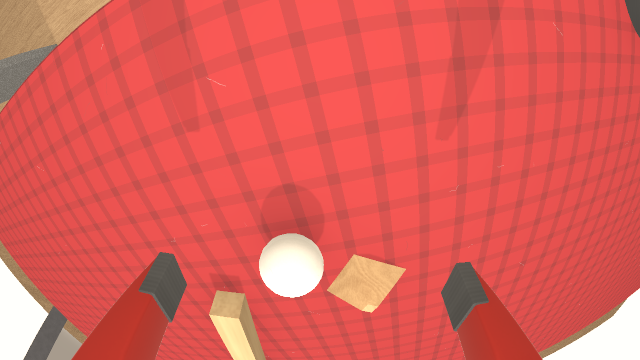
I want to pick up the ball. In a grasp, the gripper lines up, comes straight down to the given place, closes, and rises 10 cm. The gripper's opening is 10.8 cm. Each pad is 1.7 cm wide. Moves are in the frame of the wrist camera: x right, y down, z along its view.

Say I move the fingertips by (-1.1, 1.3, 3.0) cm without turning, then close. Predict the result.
It slips out of the fingers as they lift.

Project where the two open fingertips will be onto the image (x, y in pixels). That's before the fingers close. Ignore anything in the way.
(192, 275) and (401, 285)

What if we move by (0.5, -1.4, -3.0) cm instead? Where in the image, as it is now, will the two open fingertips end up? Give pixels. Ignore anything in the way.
(146, 255) and (505, 263)

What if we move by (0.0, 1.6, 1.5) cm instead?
(199, 291) and (430, 298)
